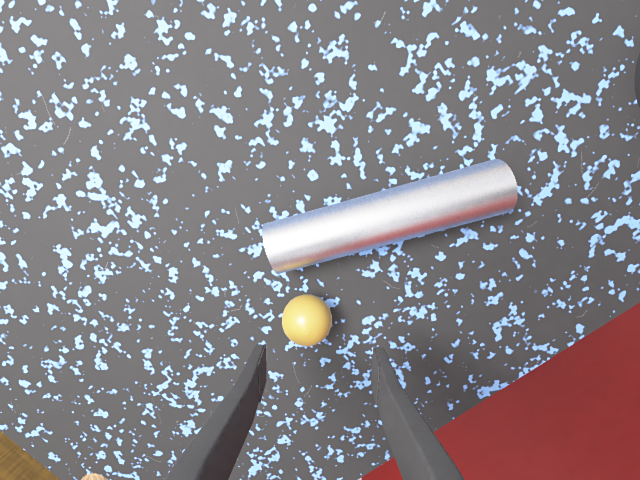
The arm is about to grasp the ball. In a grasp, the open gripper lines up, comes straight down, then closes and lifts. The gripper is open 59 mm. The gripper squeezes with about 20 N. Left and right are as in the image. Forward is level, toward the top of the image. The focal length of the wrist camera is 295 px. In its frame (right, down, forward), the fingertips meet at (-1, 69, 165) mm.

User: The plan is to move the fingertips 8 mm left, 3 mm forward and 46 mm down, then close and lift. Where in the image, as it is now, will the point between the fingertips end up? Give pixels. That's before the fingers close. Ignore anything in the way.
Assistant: (309, 319)

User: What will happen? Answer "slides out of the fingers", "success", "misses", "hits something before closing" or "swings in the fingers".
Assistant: success

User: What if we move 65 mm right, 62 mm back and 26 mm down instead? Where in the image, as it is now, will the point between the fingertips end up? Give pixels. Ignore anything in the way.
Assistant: (414, 420)

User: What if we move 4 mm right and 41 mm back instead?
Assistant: (326, 425)

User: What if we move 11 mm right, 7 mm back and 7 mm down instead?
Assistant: (338, 367)
